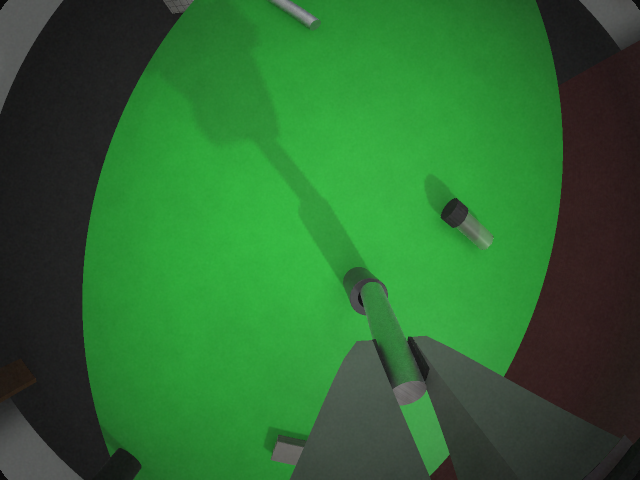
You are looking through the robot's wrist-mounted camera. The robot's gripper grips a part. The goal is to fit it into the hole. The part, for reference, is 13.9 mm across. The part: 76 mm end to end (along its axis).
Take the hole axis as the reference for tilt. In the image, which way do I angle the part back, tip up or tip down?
Tip down

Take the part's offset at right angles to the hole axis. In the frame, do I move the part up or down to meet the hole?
down

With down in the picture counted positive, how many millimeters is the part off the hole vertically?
-4 mm

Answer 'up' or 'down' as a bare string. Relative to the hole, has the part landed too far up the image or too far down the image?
up
